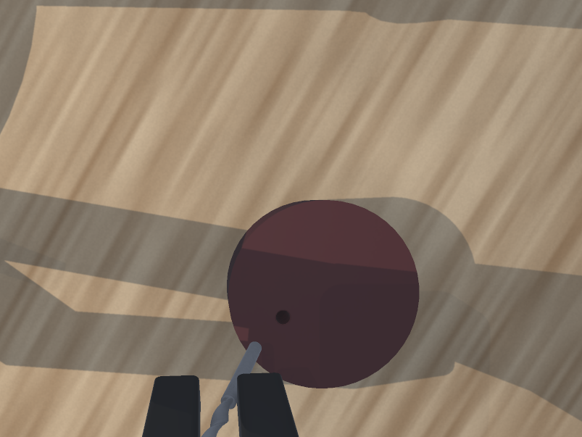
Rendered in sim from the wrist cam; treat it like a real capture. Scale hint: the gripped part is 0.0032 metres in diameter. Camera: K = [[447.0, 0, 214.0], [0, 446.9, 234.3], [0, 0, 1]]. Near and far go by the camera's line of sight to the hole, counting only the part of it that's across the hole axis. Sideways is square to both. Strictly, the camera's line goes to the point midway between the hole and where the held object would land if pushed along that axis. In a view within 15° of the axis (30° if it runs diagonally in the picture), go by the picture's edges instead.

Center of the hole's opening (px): x=283, y=317
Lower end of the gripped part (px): x=255, y=346
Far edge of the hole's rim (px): x=285, y=323
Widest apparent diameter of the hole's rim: 14 px
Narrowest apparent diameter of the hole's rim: 14 px
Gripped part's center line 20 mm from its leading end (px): x=233, y=392
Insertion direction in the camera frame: [0.00, -0.08, 1.00]
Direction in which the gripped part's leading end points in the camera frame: [0.31, -0.24, 0.92]
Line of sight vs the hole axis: 17 degrees
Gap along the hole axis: 12 mm
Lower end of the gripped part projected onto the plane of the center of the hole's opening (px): x=251, y=332
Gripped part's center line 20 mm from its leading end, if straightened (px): x=265, y=379
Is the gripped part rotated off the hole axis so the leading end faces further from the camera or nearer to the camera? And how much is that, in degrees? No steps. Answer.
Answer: 1 degree nearer
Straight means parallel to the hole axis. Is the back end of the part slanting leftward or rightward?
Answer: It slants leftward.
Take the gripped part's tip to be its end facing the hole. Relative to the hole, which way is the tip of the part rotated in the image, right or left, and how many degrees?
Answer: Right, 21 degrees
